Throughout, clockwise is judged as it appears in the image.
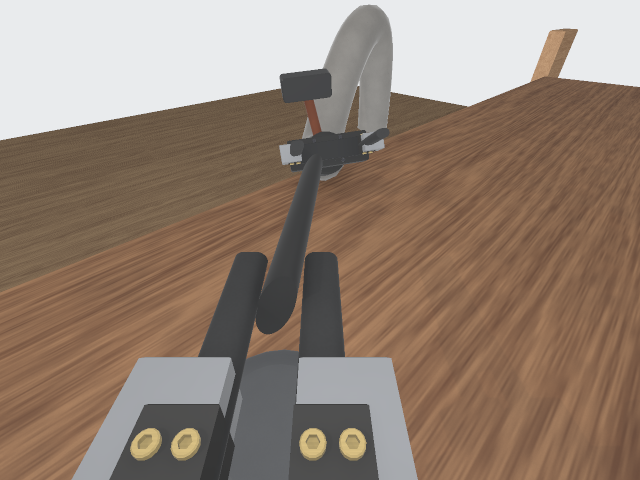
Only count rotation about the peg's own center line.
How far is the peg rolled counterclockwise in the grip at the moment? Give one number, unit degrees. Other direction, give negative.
-20
